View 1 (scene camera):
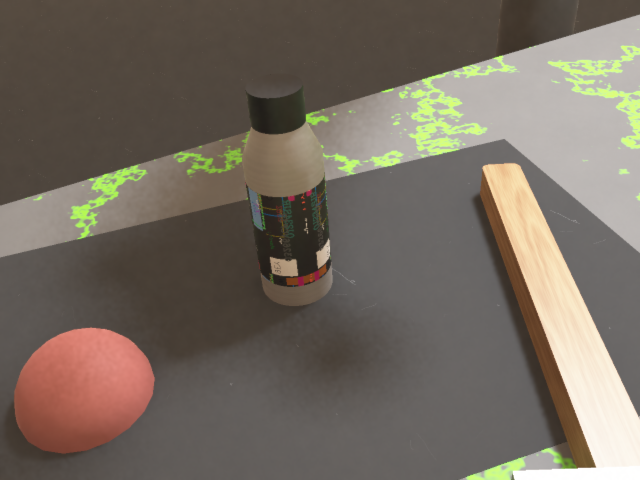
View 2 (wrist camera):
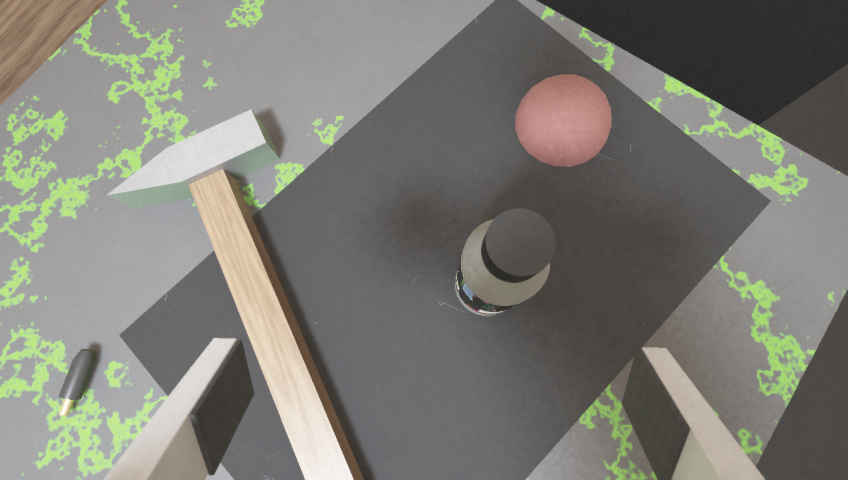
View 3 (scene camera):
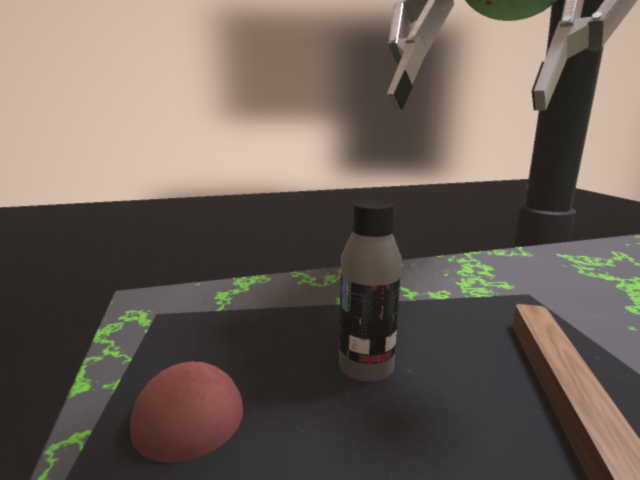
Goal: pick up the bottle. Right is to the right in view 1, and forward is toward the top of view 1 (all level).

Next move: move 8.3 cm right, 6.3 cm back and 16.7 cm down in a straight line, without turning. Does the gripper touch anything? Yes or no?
No
